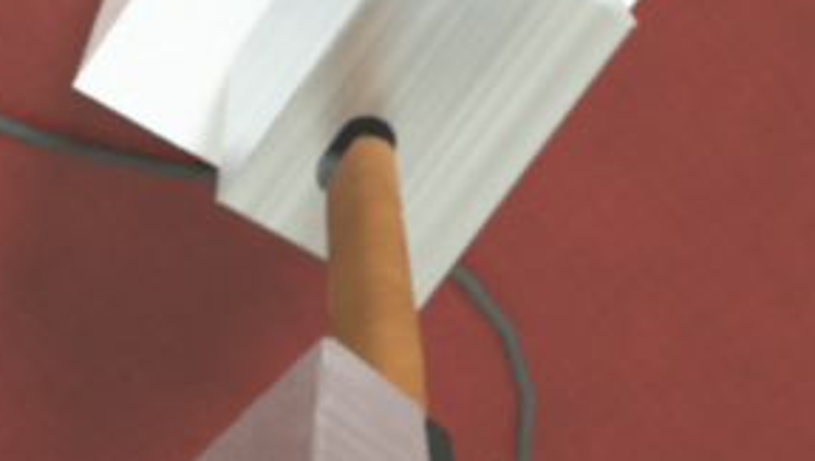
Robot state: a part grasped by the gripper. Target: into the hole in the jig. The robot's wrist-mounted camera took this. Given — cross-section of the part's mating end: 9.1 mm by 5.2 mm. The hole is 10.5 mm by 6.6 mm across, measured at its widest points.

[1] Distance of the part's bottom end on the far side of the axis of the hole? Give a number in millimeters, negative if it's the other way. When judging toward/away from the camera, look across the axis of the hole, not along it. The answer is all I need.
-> 0

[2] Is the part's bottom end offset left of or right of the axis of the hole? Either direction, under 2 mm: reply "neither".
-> neither
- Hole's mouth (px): (355, 157)
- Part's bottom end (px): (358, 158)
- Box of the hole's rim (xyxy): [314, 115, 396, 199]
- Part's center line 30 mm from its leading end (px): (371, 305)
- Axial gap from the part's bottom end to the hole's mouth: 0 mm
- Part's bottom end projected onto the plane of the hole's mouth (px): (358, 157)
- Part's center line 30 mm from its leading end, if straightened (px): (371, 306)
